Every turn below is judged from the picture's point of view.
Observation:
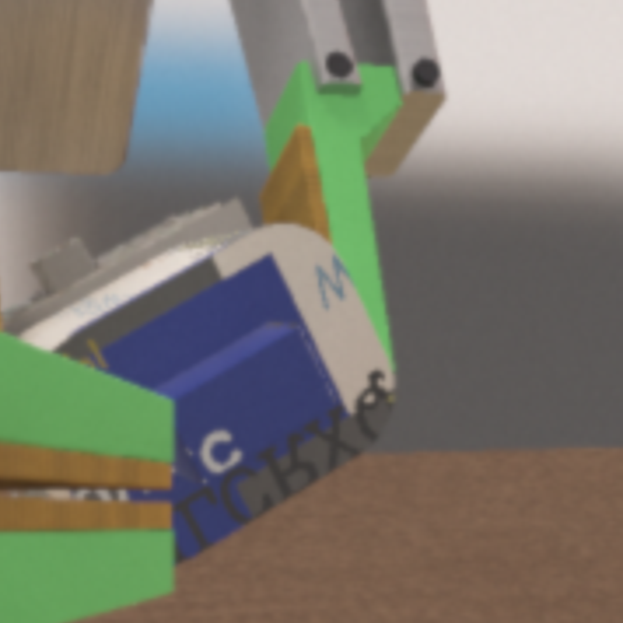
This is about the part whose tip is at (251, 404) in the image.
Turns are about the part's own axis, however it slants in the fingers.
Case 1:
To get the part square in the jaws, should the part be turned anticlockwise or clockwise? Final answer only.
Clockwise
